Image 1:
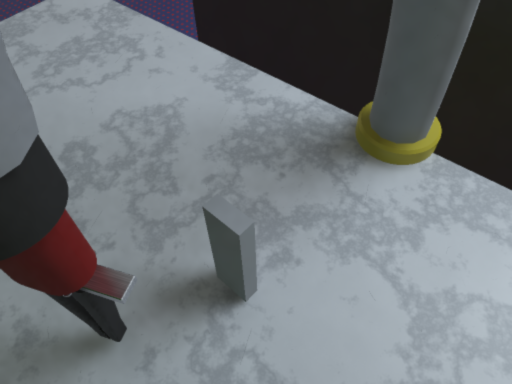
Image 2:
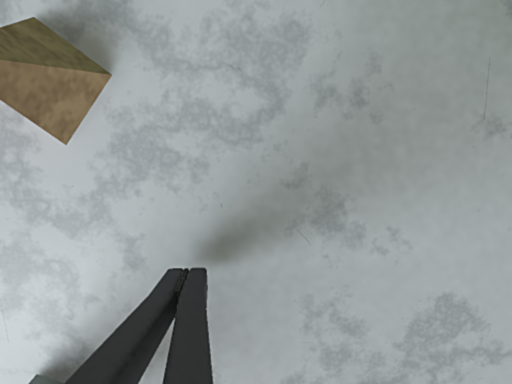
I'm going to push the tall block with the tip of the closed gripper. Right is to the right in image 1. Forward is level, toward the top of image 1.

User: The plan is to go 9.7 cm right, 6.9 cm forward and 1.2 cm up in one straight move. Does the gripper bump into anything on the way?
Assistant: Yes.
